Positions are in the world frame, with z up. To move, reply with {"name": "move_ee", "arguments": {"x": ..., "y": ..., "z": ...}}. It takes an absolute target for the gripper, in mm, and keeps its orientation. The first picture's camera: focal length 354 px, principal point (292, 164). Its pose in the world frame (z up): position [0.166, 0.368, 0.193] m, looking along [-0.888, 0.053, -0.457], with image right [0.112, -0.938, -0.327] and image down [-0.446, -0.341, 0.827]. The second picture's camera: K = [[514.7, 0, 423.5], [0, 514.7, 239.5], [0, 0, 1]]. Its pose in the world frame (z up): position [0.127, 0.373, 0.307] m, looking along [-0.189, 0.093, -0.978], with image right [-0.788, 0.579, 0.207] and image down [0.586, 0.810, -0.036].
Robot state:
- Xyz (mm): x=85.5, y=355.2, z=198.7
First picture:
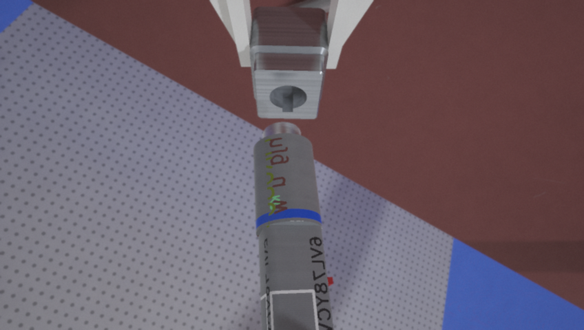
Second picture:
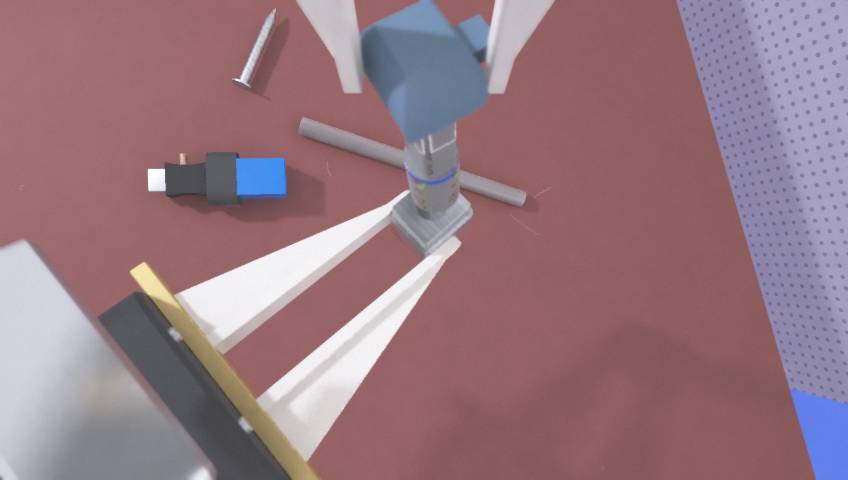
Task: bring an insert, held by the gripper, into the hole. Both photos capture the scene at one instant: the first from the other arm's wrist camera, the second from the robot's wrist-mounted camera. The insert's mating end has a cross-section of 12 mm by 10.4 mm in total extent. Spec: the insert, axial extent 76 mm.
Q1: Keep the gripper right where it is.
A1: {"name": "move_ee", "arguments": {"x": 85.5, "y": 355.2, "z": 198.7}}
